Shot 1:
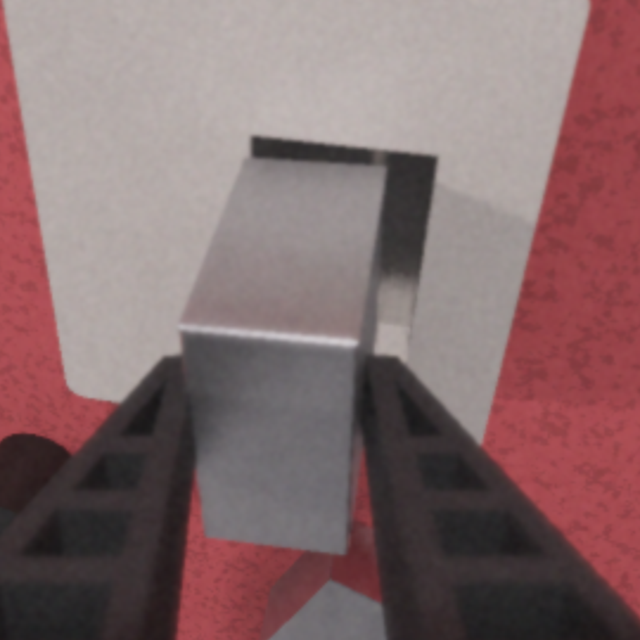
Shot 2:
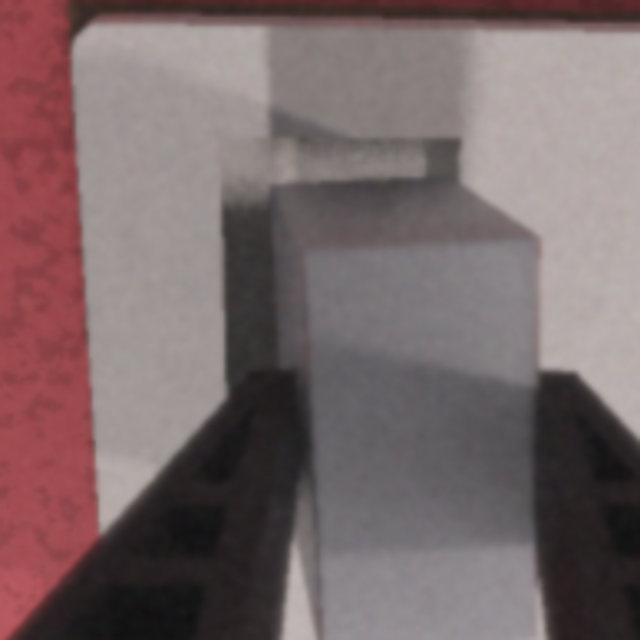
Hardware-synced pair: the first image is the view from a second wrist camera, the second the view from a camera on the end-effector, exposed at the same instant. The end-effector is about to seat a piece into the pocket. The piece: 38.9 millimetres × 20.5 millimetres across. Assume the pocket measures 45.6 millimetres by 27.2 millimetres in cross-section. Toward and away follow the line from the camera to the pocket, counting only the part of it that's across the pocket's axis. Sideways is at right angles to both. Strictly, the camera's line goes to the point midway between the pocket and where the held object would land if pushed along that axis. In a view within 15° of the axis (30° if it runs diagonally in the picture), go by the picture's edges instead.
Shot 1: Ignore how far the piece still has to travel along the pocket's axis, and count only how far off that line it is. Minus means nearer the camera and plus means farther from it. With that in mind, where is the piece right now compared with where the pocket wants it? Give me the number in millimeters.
-0.8 mm
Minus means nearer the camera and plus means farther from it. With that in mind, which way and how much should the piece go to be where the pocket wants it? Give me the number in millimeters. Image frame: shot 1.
+0.8 mm
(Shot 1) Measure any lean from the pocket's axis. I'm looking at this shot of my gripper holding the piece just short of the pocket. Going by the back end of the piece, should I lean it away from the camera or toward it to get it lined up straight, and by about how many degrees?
Toward the camera, 2°
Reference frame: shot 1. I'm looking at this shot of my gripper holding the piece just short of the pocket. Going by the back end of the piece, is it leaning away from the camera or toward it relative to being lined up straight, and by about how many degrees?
Away from the camera, 2°
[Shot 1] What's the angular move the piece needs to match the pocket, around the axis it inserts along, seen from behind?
3 degrees clockwise
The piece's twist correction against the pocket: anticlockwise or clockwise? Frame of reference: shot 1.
The twist correction is clockwise.
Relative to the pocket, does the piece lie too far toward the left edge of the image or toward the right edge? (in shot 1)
It lies too far toward the left edge.
